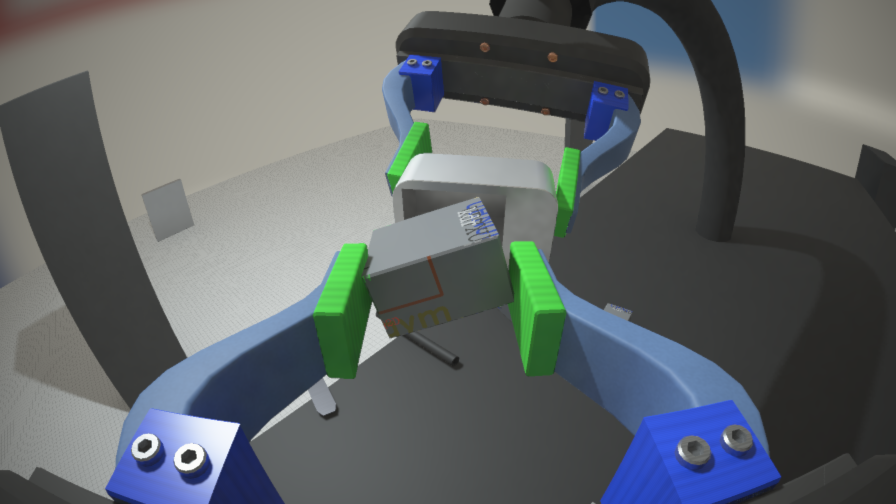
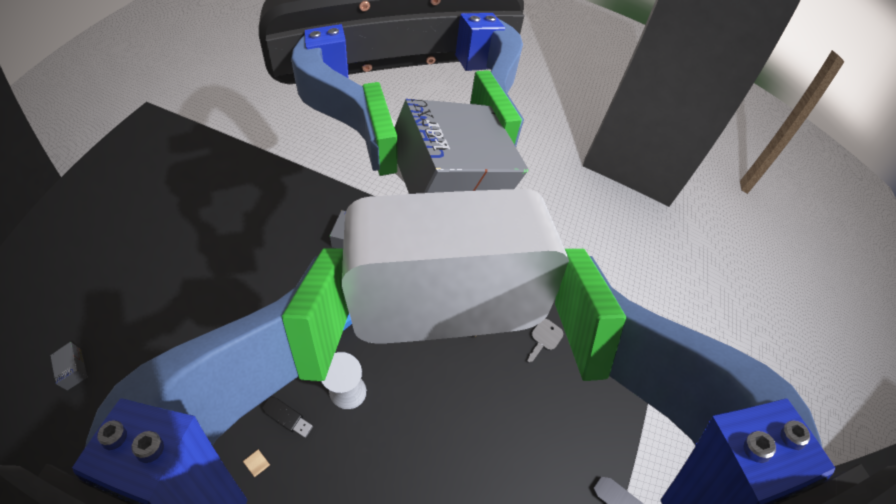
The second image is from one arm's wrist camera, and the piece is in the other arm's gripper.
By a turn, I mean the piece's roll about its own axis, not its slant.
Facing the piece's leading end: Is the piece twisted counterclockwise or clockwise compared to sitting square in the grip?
Clockwise
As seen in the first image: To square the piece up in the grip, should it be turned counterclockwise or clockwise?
Clockwise
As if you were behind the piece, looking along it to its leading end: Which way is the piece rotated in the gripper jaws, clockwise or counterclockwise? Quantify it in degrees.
Counterclockwise, 17°
